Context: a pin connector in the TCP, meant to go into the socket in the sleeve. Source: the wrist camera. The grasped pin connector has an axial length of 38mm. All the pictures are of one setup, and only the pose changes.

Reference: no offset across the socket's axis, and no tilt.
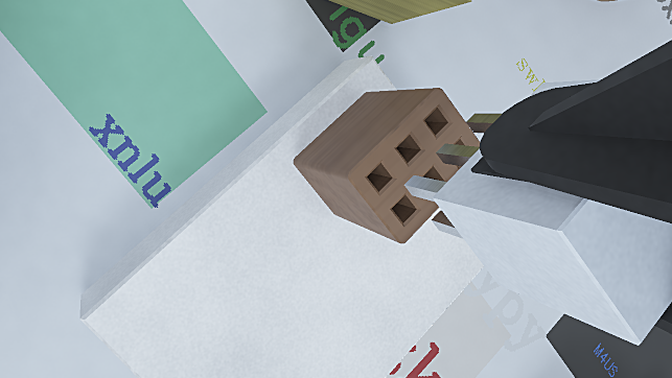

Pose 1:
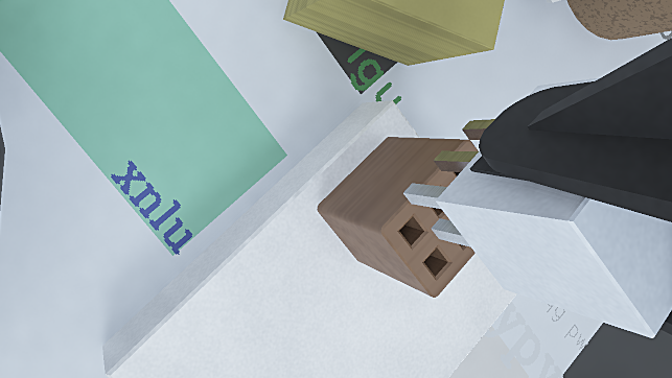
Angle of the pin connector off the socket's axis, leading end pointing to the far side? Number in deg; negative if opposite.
-1
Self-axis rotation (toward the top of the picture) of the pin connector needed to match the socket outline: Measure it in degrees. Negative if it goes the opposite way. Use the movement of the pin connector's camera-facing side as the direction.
0
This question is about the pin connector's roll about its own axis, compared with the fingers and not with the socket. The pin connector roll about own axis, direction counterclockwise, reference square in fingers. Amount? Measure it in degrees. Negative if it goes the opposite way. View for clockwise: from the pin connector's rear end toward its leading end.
0
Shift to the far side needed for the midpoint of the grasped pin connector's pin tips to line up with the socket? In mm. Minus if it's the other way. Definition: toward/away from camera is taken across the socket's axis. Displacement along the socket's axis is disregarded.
8.1
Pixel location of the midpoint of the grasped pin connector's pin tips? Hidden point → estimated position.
(454, 178)
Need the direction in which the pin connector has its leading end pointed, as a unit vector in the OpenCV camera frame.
[-0.36, 0.08, 0.93]

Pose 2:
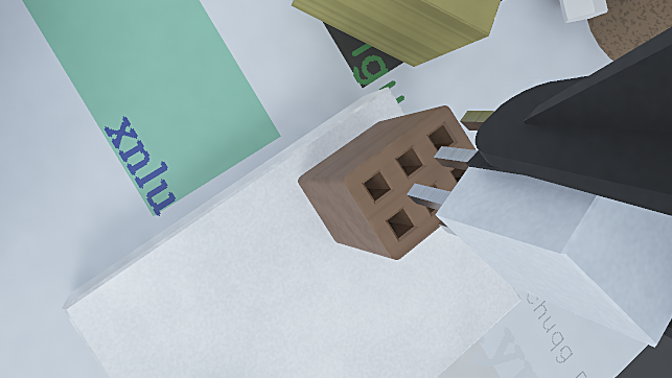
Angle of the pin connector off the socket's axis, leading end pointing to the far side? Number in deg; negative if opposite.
-4
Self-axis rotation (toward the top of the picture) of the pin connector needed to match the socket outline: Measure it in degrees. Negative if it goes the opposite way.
18
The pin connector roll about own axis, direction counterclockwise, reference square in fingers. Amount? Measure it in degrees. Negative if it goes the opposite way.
9
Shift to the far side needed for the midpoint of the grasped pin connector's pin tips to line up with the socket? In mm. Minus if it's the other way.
-2.0
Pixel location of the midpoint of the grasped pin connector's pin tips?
(457, 171)
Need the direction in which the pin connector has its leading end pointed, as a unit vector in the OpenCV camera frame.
[-0.33, 0.02, 0.94]

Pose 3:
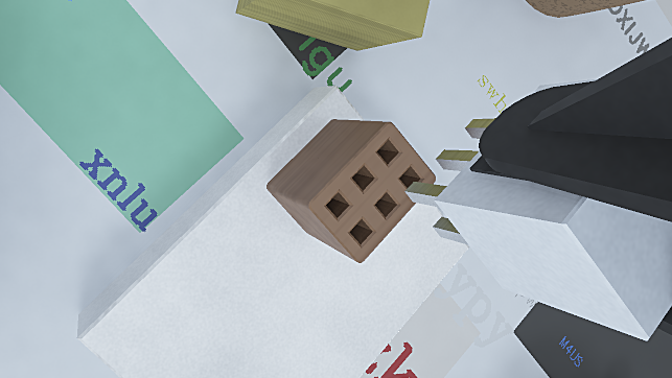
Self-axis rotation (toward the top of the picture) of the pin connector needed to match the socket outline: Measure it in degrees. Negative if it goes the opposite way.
-2
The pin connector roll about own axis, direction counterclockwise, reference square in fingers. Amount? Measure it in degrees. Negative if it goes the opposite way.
0
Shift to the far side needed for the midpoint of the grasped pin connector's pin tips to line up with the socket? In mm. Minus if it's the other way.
-0.5
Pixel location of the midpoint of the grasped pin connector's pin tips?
(457, 177)
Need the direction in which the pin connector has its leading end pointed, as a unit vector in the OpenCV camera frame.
[-0.34, 0.06, 0.94]

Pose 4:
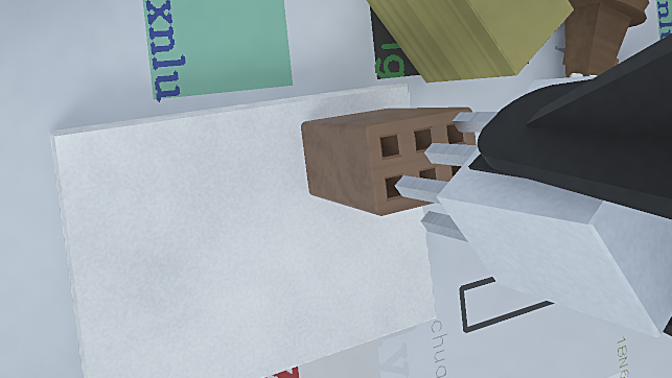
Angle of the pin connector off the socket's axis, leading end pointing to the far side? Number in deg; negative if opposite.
-3
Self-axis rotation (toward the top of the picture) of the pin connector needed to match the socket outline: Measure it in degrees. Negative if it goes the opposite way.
32
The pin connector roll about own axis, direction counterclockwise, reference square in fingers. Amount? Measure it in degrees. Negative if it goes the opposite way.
0
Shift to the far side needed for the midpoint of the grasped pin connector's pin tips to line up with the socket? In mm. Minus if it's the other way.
7.7
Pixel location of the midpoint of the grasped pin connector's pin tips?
(444, 170)
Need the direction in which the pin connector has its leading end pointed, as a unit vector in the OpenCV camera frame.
[-0.45, 0.03, 0.89]

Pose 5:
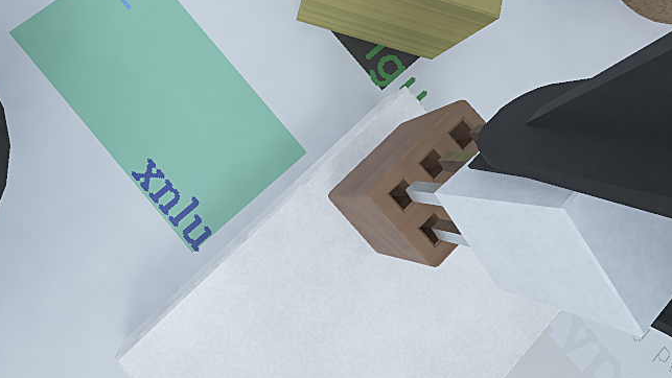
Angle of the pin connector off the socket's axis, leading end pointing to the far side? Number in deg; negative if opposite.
-9
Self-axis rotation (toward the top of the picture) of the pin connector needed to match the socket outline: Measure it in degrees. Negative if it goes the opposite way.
-4
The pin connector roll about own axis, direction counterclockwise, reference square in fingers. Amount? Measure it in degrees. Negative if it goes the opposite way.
-5
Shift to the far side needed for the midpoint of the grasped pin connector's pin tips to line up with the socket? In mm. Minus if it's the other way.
0.3
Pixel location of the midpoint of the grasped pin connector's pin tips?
(458, 180)
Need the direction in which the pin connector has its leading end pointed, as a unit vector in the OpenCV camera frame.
[-0.33, 0.09, 0.94]

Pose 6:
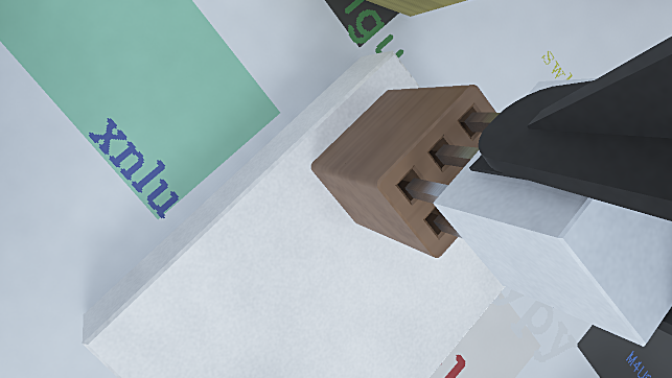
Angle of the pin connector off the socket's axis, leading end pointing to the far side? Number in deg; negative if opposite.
0
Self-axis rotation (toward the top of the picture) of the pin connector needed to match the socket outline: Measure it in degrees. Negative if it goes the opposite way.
2
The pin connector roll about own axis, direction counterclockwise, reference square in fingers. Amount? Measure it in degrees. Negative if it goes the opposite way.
3
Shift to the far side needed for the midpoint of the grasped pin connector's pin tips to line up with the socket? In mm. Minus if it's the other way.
0.1
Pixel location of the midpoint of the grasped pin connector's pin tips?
(457, 170)
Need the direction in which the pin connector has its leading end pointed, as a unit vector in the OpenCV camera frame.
[-0.33, 0.02, 0.94]

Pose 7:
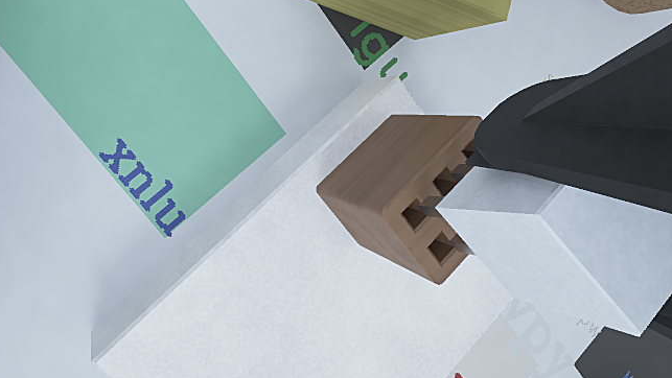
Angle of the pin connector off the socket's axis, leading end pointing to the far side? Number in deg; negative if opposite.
8
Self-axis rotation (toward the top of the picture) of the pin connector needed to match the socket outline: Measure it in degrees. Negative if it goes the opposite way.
0
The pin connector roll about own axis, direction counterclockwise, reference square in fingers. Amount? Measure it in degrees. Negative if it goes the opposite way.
0
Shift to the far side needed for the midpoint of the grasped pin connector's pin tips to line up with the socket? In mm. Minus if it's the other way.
-0.4
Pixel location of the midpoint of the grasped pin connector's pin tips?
(473, 191)
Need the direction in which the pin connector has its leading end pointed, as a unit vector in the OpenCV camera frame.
[-0.22, 0.15, 0.96]
